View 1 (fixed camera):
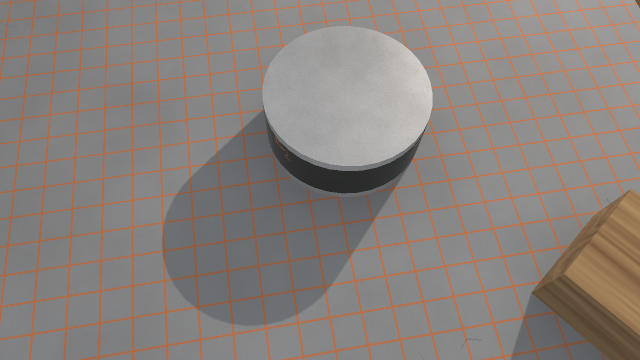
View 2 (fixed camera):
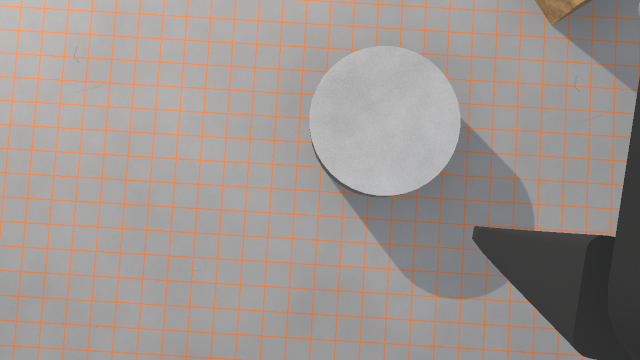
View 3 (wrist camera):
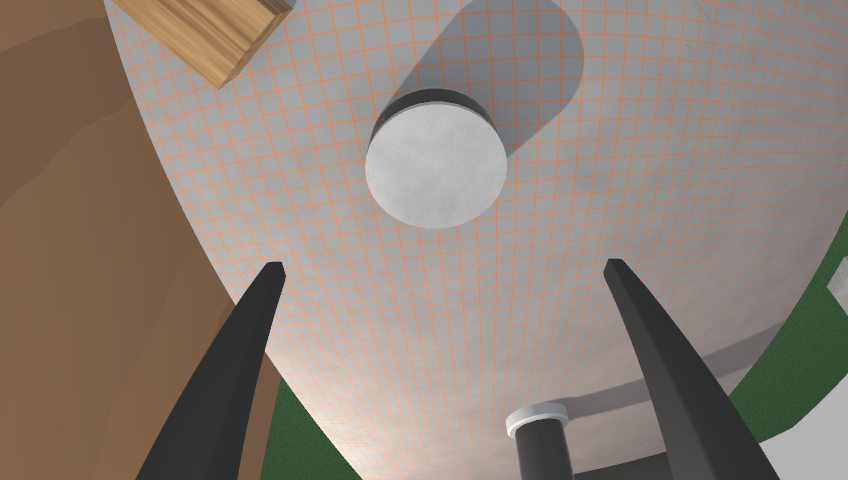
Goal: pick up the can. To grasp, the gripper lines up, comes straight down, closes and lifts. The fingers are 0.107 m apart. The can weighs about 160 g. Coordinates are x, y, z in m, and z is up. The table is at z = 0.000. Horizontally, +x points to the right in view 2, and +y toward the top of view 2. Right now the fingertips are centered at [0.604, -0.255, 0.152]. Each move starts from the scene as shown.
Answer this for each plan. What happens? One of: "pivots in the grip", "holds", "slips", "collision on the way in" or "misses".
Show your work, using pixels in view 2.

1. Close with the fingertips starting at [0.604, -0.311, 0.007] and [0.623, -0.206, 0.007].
Open fingertips: [429, 227] and [458, 56]
Their height above the table: 0.007 m
Way in: clear.
The fingers overlap it by 0.028 m from their tips.
They meet a corner or a slope.
That's too steep for friction to hold.
Answer: slips

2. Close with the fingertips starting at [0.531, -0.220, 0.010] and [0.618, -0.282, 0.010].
Open fingertips: [308, 76] and [452, 178]
Their height above the table: 0.010 m
Way in: clear.
The fingers overlap it by 0.025 m from their tips.
Width at the pads: 0.084 m
Once gripped, the pads press on it head-on.
Weight: about 160 g
Center of mass: [381, 125], 0.001 m horizontally from the middle of where it's gripped
The pads can hold that.
Answer: holds

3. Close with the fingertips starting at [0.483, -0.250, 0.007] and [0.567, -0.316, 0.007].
Open fingertips: [229, 127] and [369, 234]
Their height above the table: 0.007 m
Way in: clear.
Between the pads: nothing. They close 0.009 m to the side of it.
Answer: misses
